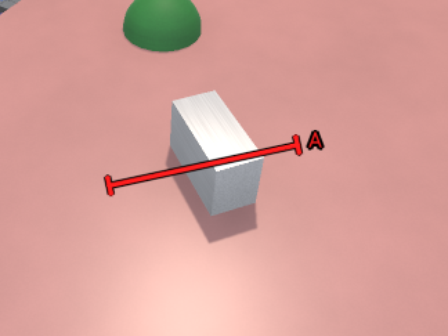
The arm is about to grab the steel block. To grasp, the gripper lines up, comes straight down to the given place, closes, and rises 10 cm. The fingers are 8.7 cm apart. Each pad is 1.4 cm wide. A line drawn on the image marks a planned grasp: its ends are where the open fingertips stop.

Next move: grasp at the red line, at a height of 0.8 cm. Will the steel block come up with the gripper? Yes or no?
Yes
